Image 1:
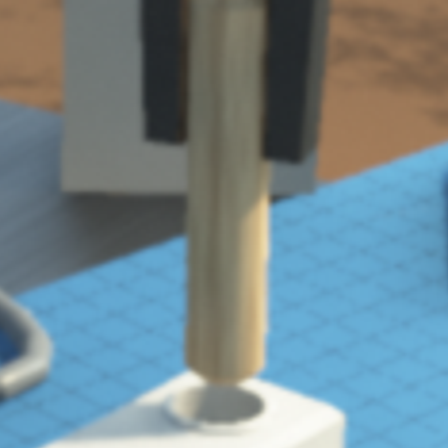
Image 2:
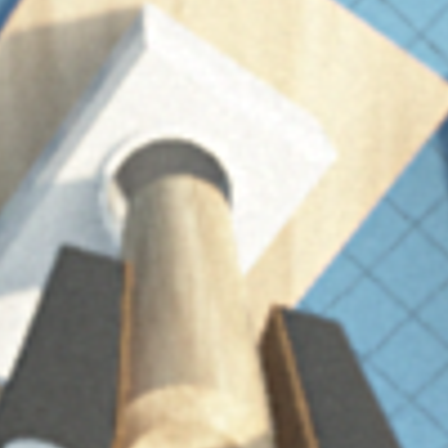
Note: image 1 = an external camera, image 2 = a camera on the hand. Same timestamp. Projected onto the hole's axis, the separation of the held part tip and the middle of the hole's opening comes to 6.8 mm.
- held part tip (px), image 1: [224, 373]
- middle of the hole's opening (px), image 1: [218, 403]
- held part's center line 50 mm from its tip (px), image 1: [229, 104]
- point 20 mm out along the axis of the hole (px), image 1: [221, 299]
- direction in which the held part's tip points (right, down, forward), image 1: [0.01, 0.95, 0.33]
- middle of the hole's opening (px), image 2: [170, 198]
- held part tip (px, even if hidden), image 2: [177, 225]
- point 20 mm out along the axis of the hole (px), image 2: [172, 243]
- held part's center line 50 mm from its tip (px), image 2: [183, 374]
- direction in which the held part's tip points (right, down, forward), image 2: [0.08, -0.31, 0.95]
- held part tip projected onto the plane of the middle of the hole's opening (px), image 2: [176, 210]
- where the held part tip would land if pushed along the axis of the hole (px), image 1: [222, 408]
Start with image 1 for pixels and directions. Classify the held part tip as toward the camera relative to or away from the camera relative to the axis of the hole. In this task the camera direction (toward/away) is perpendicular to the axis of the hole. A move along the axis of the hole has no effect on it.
toward
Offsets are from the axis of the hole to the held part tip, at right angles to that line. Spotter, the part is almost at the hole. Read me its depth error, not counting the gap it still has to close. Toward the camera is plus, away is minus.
+1.7 mm
